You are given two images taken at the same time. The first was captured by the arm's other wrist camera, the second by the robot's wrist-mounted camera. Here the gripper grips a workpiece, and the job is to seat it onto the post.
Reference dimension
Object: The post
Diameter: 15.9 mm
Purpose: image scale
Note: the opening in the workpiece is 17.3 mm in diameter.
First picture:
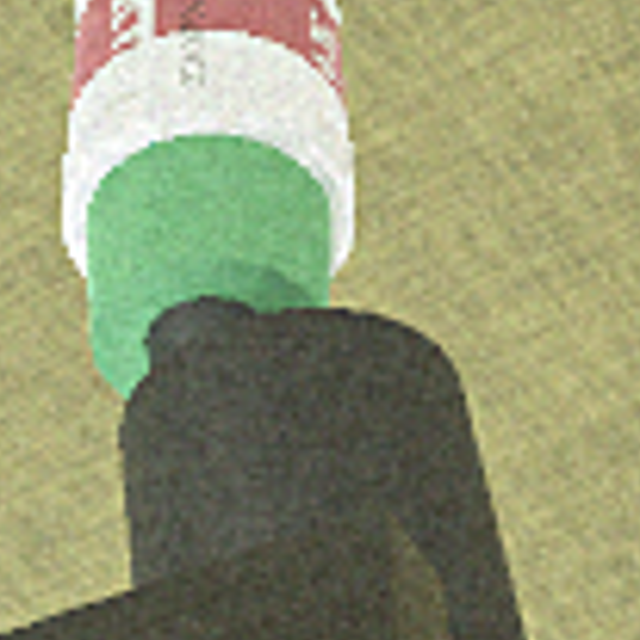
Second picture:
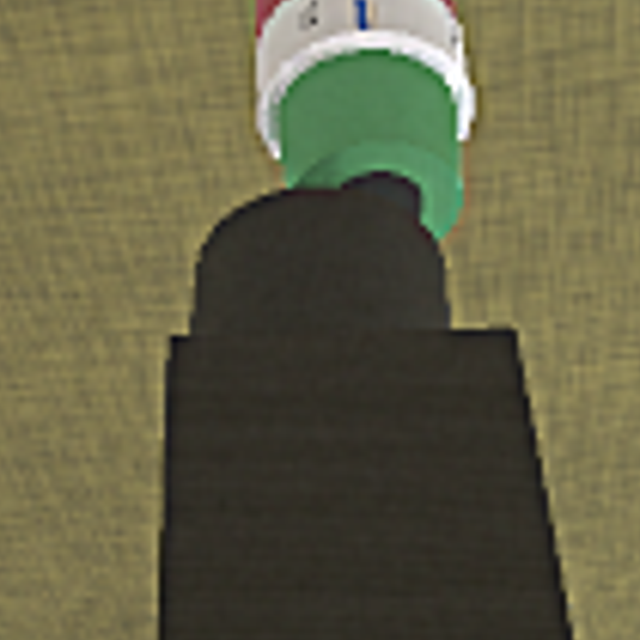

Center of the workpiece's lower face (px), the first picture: (291, 420)
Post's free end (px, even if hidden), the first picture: (210, 428)
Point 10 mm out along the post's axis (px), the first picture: (211, 565)
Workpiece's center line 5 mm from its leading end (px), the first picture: (303, 490)
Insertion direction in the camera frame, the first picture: [-0.02, -0.70, 0.71]
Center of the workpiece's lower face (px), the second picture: (320, 279)
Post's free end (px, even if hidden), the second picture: (383, 269)
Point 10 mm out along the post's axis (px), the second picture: (393, 370)
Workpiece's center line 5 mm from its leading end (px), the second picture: (320, 325)
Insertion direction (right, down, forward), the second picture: [-0.02, -0.70, 0.71]
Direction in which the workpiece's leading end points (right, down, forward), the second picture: [0.03, -0.63, 0.78]
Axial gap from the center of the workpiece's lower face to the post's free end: 1 mm
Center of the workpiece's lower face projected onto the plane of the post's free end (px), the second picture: (319, 267)
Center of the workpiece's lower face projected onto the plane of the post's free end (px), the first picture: (291, 404)

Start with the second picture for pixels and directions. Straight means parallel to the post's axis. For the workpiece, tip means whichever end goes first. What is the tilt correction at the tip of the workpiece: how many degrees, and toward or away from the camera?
6° toward the camera

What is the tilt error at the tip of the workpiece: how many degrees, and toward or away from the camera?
6° away from the camera

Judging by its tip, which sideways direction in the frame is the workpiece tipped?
Right

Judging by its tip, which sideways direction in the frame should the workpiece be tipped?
Left

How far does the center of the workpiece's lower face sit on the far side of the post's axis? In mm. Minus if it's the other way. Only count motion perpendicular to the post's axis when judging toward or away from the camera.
-1
